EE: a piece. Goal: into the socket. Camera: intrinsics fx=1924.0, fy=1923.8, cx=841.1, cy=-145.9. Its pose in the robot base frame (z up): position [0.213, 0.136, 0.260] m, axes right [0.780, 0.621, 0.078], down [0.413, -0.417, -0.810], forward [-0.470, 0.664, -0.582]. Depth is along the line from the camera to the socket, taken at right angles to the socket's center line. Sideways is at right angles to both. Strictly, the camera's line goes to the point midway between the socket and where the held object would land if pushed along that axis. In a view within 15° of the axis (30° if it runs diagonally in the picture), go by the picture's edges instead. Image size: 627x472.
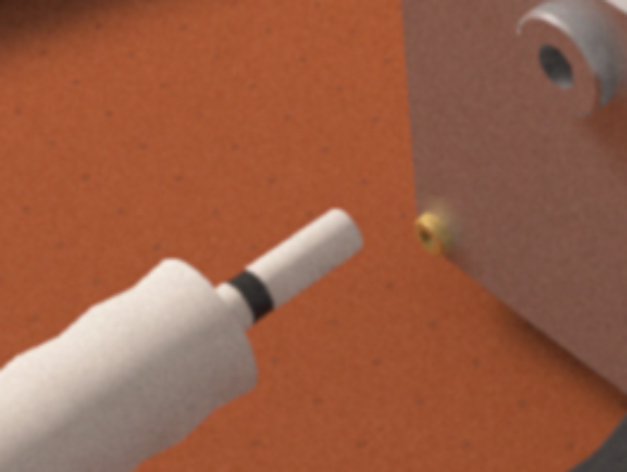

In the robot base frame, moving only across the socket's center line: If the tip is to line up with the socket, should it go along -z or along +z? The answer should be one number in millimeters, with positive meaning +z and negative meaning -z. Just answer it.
1.2
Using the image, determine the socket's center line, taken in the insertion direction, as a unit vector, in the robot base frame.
[0.00, 1.00, 0.00]
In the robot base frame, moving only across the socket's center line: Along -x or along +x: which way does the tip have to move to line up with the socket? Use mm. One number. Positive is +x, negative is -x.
-1.0
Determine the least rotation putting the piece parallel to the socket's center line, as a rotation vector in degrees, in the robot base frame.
[0, 0, 0]
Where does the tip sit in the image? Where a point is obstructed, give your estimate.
(346, 229)
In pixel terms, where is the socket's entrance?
(555, 66)
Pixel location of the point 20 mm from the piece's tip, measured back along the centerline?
(152, 363)
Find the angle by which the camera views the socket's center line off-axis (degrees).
59
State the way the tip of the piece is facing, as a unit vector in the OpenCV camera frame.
[0.62, -0.42, 0.66]
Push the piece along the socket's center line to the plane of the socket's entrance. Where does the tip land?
(563, 80)
